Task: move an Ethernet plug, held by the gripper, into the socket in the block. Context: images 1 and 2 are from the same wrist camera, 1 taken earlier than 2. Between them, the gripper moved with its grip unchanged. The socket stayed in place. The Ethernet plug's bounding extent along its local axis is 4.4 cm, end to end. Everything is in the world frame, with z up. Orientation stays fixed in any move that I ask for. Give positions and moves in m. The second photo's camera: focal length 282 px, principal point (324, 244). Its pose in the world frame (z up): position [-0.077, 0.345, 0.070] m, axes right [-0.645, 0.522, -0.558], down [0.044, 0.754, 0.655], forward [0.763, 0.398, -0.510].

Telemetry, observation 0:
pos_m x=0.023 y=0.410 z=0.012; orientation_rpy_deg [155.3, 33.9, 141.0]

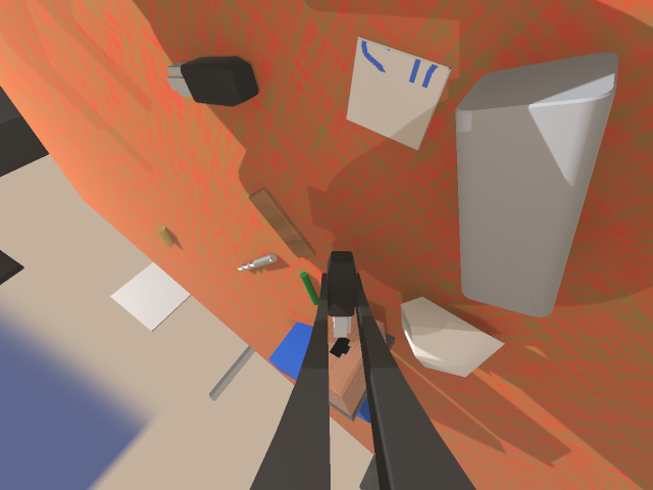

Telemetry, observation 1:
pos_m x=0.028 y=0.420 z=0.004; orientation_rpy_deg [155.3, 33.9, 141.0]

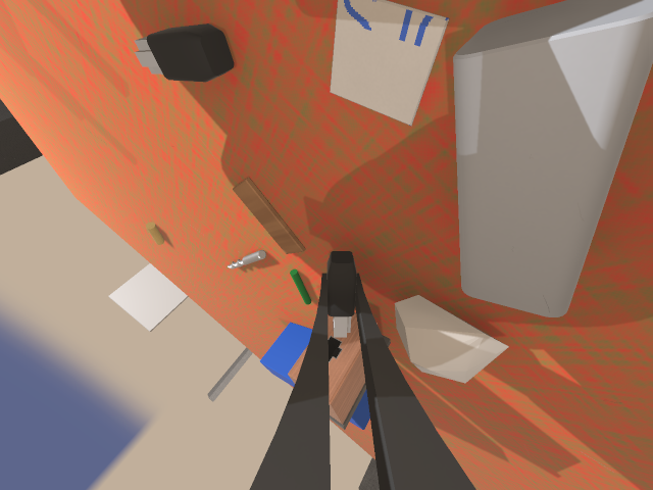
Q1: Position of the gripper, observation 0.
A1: x=0.023 y=0.410 z=0.012
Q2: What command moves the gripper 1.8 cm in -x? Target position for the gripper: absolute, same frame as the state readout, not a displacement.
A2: x=0.010 y=0.420 z=0.004
